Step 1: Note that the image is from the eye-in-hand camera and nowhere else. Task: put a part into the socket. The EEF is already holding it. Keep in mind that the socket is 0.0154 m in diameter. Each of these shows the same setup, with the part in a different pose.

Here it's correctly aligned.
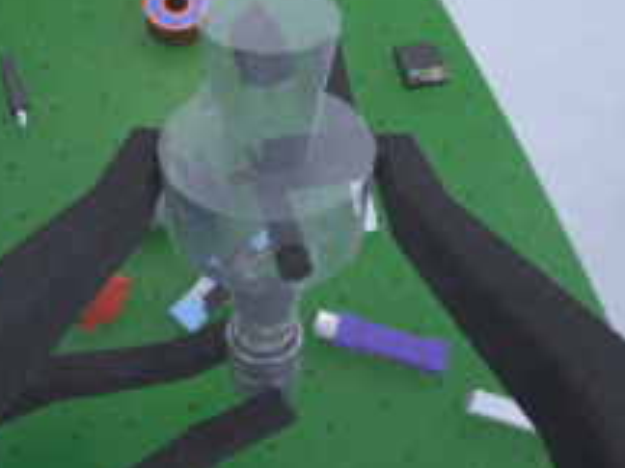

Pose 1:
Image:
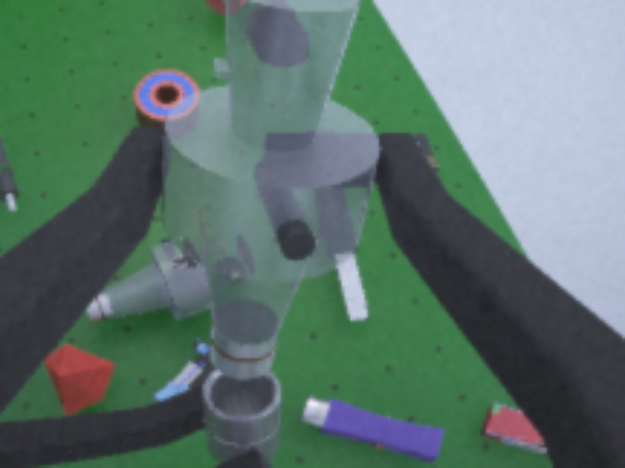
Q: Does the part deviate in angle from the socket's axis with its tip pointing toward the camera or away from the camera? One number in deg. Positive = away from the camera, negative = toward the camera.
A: -2
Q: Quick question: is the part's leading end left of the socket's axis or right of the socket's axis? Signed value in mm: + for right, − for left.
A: 0.0
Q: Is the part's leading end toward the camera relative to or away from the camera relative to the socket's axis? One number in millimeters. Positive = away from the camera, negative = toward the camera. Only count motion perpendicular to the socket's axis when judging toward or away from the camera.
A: 2.1
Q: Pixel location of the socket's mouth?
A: [241, 389]
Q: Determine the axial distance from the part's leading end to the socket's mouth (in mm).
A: 10.2
